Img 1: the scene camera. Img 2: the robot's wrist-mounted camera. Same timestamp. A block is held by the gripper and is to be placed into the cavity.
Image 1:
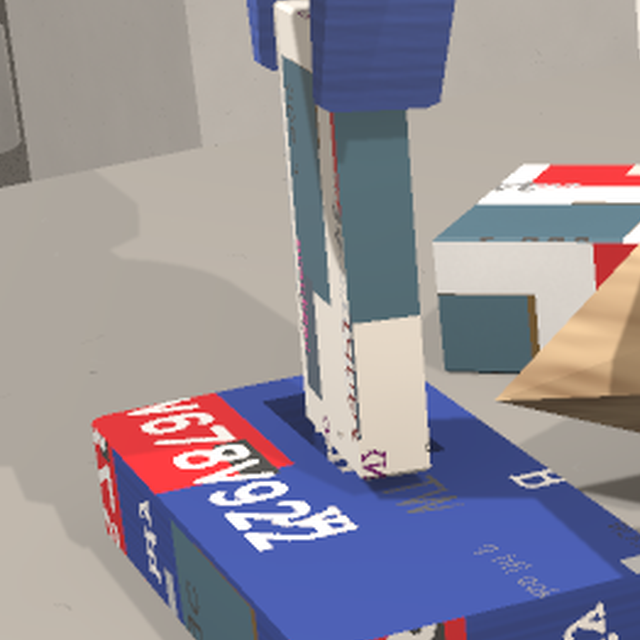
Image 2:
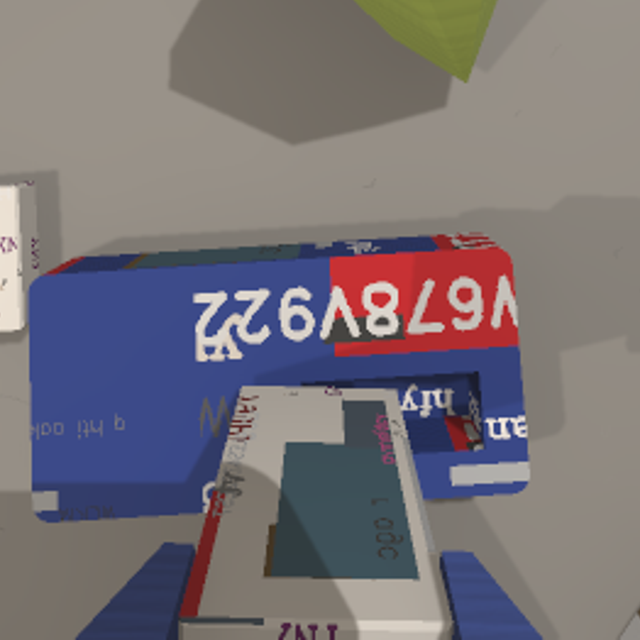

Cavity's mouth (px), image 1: (350, 424)
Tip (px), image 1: (366, 444)
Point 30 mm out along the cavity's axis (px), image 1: (326, 201)
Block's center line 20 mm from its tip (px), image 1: (355, 290)
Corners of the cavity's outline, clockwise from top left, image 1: (261, 401), (357, 382), (446, 449), (343, 472)
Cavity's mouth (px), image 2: (392, 415)
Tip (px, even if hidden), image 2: (318, 410)
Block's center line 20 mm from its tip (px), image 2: (317, 473)
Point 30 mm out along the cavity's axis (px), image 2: (410, 512)
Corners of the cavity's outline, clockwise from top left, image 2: (300, 382), (479, 371), (485, 449), (305, 460)
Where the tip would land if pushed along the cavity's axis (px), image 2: (318, 406)
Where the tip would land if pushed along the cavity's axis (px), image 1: (368, 458)
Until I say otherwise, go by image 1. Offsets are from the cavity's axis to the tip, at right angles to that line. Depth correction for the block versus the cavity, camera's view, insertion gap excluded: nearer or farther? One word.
farther
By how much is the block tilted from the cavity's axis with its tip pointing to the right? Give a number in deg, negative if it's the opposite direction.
-2
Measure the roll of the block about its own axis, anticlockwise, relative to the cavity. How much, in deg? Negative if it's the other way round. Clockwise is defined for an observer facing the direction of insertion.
-5
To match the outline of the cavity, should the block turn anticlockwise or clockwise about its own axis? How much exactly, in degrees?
5 degrees anticlockwise
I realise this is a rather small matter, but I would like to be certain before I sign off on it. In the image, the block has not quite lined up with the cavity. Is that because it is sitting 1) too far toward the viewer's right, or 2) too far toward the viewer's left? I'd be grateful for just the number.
1
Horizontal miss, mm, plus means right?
1.8 mm
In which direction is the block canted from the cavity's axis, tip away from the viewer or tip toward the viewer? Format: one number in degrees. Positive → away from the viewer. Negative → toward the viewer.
-2
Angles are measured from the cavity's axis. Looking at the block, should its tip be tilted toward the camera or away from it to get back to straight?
away
